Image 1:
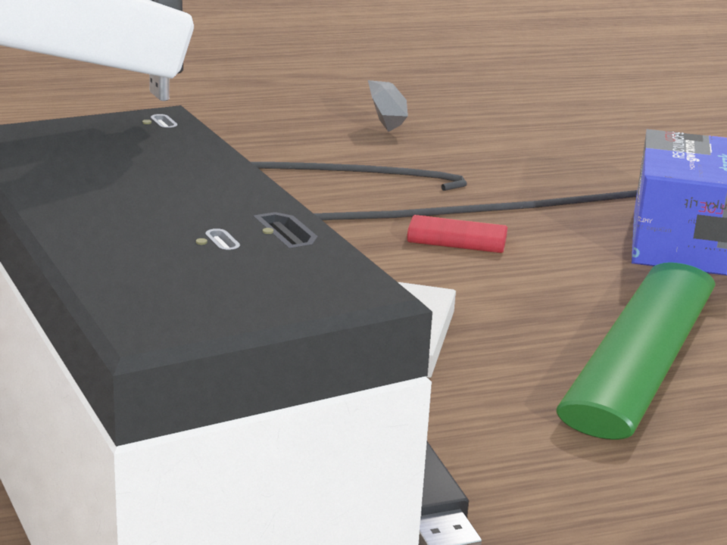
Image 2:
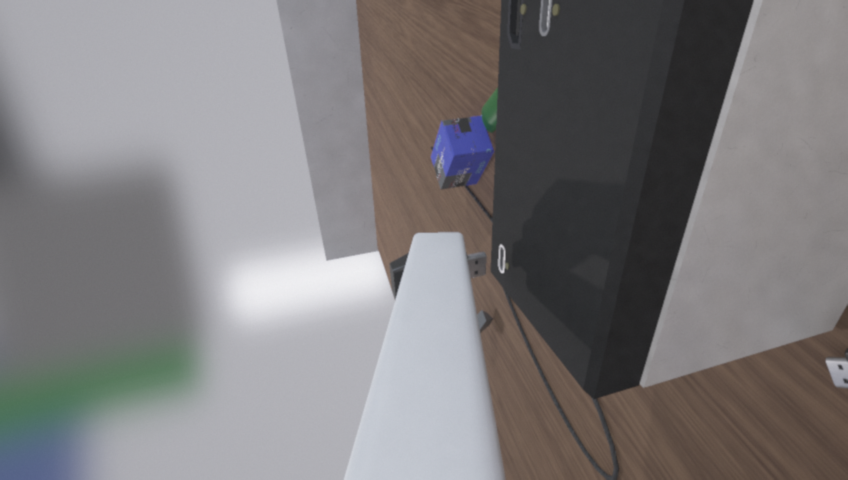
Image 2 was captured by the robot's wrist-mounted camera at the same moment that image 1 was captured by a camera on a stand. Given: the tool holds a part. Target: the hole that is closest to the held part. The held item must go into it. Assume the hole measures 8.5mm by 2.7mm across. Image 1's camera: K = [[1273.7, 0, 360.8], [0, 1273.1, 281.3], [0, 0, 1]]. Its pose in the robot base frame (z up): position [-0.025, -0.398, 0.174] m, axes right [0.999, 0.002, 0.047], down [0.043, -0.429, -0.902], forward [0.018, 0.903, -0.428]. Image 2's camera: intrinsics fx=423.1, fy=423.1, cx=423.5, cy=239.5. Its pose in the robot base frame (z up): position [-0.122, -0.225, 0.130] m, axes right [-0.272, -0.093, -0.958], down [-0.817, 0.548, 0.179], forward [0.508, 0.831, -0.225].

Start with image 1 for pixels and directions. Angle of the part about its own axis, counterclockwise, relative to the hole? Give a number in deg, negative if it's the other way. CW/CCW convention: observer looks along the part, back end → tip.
0
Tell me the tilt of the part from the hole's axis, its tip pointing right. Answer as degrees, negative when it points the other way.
0
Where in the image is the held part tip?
(159, 96)
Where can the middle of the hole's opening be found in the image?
(164, 120)
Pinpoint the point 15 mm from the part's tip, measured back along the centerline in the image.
(158, 31)
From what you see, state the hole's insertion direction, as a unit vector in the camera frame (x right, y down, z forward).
[-0.05, 0.90, 0.43]
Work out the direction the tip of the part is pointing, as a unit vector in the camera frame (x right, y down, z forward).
[-0.05, 0.90, 0.43]
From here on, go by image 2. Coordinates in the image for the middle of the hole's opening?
(501, 259)
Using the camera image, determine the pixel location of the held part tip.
(484, 263)
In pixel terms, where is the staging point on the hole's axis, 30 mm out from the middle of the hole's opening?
(409, 278)
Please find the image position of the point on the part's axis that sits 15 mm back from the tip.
(438, 273)
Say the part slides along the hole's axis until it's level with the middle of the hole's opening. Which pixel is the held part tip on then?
(503, 259)
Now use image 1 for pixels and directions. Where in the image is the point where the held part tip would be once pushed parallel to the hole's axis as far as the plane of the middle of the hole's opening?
(160, 122)
